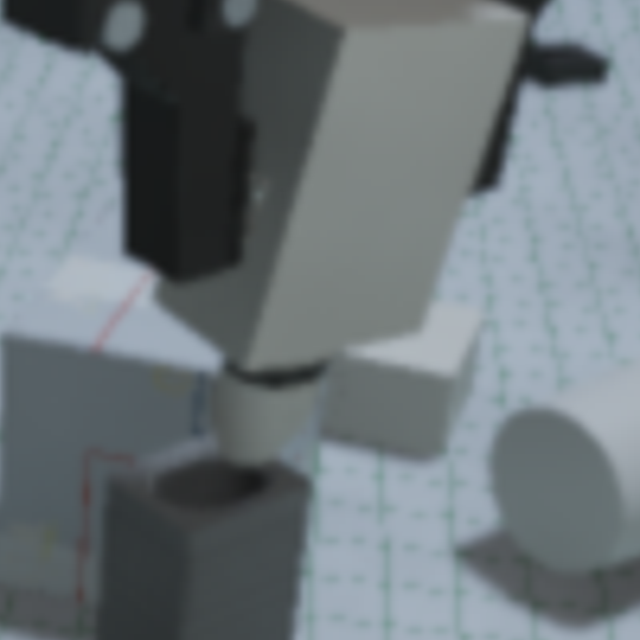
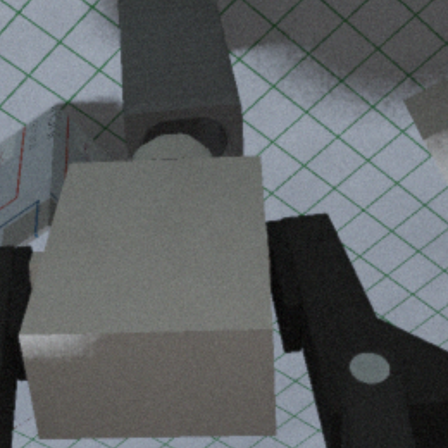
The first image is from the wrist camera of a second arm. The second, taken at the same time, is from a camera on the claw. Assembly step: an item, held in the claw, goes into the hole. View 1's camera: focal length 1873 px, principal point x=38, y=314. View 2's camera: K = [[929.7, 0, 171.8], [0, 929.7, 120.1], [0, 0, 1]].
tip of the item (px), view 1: x=246, y=451
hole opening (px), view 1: x=210, y=478
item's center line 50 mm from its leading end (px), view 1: x=360, y=76
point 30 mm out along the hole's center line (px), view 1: x=230, y=259
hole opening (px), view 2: x=185, y=146
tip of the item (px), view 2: x=174, y=147
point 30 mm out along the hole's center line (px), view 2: x=201, y=257
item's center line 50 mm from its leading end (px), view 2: x=155, y=333
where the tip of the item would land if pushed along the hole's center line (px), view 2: x=172, y=131
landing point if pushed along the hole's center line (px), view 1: x=243, y=486
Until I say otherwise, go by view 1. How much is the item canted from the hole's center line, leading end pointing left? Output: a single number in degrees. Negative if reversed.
10
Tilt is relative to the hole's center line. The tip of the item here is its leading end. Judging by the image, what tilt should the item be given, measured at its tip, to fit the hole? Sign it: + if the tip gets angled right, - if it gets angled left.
10°
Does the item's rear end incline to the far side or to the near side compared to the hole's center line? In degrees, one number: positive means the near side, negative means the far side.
1
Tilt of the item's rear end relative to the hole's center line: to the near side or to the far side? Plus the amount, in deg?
near side, 1°
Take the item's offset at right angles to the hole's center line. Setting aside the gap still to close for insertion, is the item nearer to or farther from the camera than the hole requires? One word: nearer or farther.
nearer
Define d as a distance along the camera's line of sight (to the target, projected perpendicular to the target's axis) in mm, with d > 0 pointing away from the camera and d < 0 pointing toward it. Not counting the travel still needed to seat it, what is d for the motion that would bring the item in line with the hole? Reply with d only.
1.1
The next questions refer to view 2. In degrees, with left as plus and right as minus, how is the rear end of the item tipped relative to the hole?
+6°
